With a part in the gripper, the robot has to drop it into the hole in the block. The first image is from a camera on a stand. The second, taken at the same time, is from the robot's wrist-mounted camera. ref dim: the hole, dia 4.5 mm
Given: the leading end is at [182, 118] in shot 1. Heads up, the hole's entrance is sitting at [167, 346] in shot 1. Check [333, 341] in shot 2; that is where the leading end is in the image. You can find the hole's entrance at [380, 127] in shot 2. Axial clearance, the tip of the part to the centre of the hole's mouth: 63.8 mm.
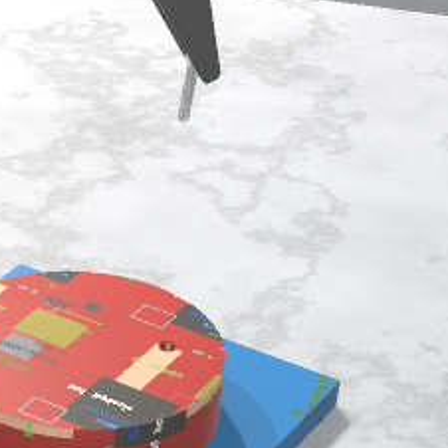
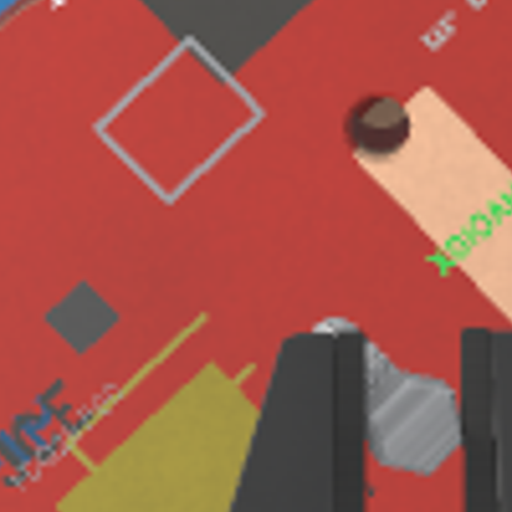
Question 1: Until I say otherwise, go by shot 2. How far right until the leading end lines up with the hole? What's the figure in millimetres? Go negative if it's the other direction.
2.3
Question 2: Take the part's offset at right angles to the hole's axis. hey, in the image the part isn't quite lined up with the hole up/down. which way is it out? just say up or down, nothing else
down
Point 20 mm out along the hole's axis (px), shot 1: [173, 279]
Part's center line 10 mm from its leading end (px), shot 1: [189, 84]
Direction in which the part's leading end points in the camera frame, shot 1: [-0.10, 0.59, 0.80]
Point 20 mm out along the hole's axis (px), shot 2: [379, 178]
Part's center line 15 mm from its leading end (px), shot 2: [395, 404]
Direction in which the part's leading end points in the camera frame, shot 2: [-0.22, -0.22, 0.95]
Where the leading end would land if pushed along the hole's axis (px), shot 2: [348, 141]
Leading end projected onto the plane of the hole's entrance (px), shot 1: [161, 341]
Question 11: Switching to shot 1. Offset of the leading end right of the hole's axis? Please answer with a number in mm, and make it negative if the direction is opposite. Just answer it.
-1.7
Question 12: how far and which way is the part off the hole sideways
1.7 mm left
